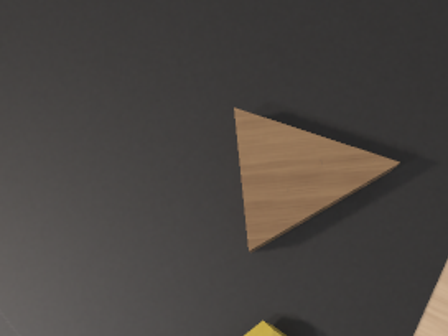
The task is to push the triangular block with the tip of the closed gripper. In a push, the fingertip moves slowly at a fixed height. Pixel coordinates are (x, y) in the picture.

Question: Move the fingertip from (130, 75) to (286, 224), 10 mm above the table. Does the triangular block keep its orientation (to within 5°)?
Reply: No
